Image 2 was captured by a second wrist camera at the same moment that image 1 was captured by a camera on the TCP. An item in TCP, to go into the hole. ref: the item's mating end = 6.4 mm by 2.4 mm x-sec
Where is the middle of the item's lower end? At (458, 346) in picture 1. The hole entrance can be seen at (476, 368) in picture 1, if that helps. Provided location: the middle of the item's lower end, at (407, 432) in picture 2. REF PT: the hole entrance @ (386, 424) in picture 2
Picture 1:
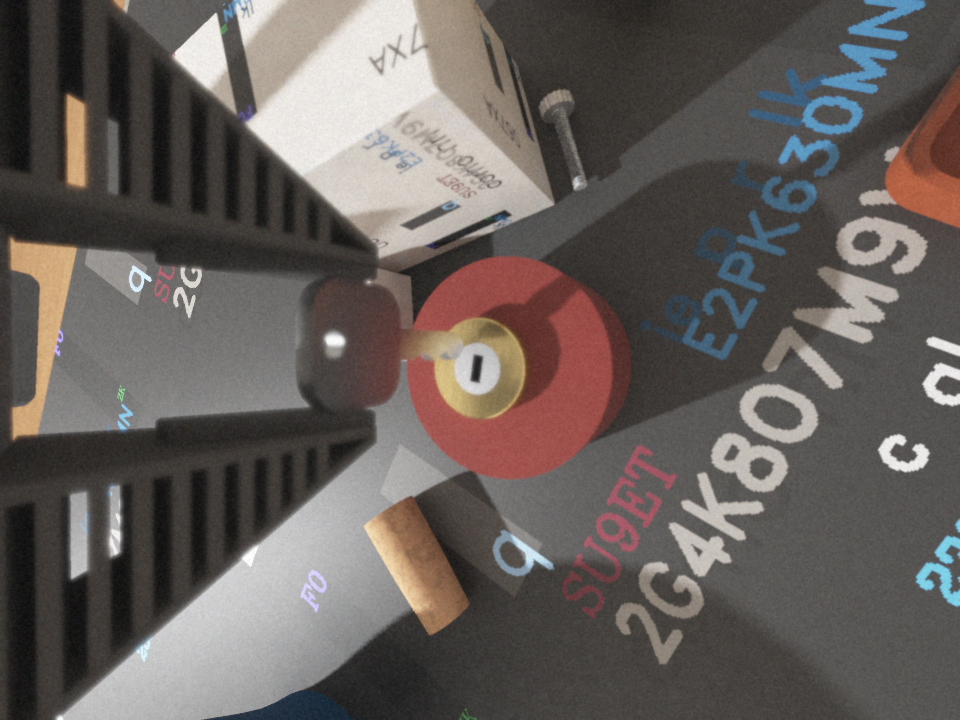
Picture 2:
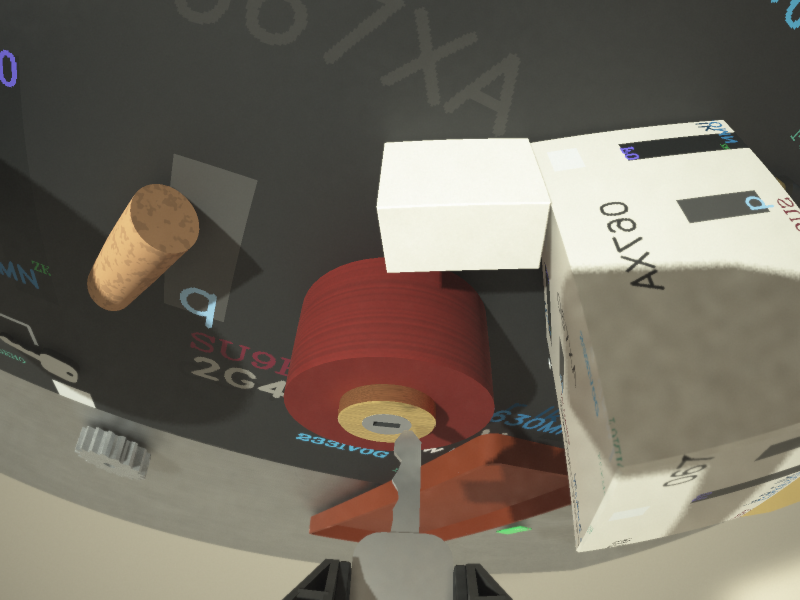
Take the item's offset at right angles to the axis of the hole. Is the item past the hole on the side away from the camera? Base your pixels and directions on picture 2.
No
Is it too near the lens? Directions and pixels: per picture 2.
Yes
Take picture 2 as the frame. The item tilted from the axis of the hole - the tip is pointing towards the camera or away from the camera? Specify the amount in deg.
0°
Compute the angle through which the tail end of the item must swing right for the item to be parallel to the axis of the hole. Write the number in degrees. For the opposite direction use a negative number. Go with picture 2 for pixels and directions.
0
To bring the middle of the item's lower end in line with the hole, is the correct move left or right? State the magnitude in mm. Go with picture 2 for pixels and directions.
5.3 mm left
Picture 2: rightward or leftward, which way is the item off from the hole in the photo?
rightward
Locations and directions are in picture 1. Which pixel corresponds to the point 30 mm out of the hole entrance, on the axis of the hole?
(403, 374)
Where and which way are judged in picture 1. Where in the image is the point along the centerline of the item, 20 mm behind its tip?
(409, 345)
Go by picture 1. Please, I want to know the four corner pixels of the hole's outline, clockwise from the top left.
(473, 354), (483, 355), (479, 383), (469, 381)
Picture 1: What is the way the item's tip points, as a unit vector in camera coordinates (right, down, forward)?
[0.45, -0.02, 0.89]
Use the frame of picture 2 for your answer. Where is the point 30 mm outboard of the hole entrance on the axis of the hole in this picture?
(379, 542)
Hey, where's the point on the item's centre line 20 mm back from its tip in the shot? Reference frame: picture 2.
(404, 512)
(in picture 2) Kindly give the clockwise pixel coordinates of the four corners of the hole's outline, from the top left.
(373, 421), (400, 423), (399, 428), (372, 425)
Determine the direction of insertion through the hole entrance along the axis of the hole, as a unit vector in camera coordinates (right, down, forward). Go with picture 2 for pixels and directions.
[0.04, -0.76, 0.64]
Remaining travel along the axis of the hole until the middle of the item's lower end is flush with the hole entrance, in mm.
3.3 mm
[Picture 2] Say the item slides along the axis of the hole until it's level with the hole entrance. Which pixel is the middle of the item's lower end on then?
(408, 419)
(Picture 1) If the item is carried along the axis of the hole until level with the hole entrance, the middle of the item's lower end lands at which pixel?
(465, 346)
